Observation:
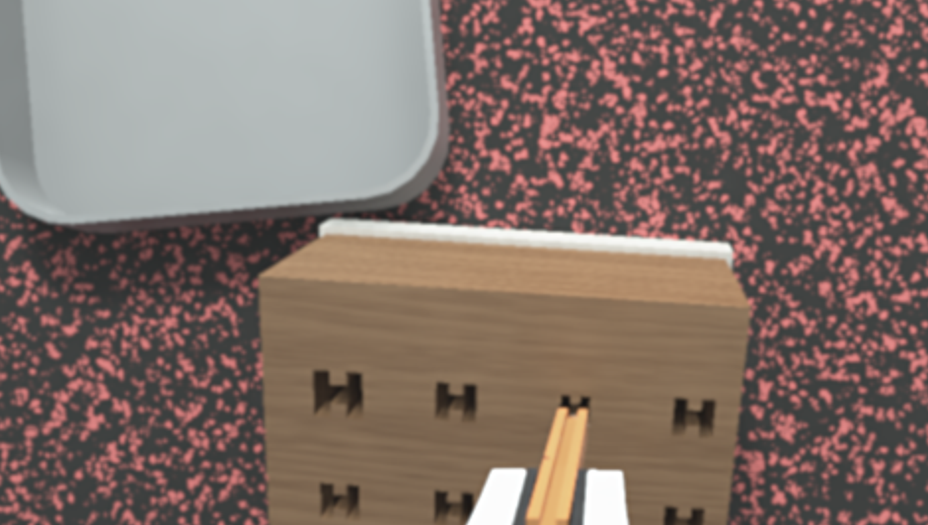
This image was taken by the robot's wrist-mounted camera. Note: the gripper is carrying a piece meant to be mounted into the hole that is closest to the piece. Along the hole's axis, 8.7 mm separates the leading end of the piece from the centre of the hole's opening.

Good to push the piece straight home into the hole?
Not yet. Tilt the piece's rear end 6° away from the viewer, pivoting on its tip. Roll it 3° clockwise, as seen from its rear end. Then guide it straight in.
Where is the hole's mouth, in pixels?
(574, 410)
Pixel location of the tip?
(572, 423)
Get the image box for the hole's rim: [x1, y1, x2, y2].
[559, 395, 590, 424]
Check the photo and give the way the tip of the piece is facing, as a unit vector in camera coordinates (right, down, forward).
[0.05, -0.20, 0.98]
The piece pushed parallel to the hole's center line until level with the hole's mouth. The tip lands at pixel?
(574, 410)
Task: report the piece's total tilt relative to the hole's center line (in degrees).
6°
